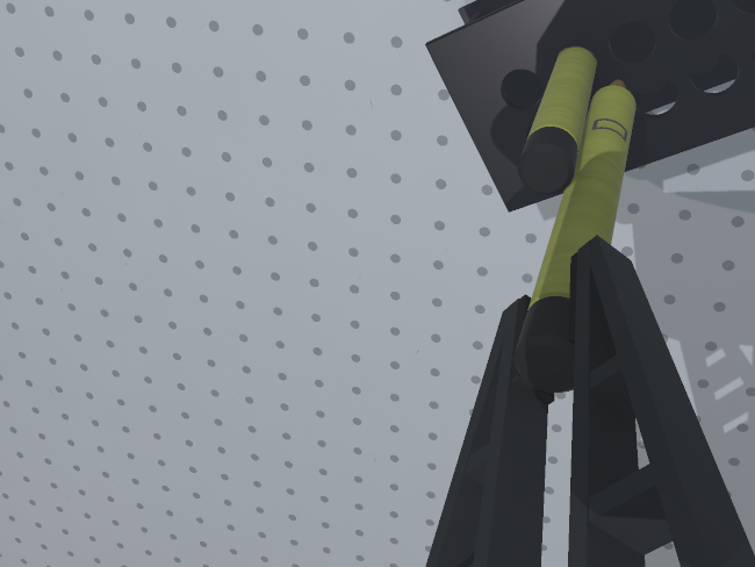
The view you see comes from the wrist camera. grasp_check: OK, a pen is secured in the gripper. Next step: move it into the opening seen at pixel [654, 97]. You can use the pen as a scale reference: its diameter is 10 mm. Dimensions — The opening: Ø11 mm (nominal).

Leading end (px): (619, 79)
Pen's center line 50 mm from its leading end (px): (597, 173)
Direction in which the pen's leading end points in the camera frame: [0.29, -0.48, 0.83]
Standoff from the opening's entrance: 1.8 mm
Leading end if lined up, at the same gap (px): (654, 100)
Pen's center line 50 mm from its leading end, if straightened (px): (611, 156)
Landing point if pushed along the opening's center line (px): (620, 77)

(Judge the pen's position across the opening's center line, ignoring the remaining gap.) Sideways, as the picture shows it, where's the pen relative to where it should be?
Too far left

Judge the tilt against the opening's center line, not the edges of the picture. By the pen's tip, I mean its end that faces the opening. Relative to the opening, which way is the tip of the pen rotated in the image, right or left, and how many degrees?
Right, 3 degrees

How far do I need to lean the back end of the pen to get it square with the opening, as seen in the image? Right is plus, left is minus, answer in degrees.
3°

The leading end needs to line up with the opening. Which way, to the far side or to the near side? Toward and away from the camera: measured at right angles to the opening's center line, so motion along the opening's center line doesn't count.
Far side

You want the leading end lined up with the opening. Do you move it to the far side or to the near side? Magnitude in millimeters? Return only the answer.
Far side, 5.2 mm
